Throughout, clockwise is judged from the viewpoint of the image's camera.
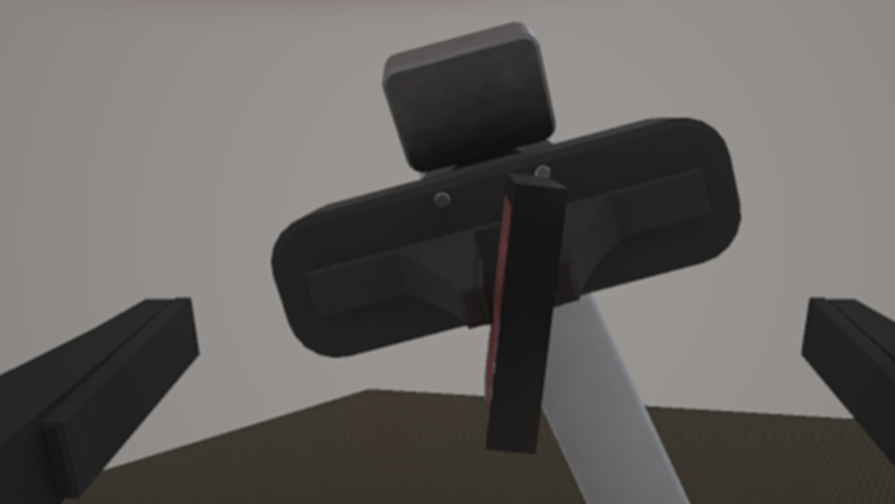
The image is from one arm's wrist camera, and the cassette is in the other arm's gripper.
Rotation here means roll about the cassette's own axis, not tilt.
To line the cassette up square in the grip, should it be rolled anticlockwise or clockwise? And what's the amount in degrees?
Anticlockwise, 21.2 degrees
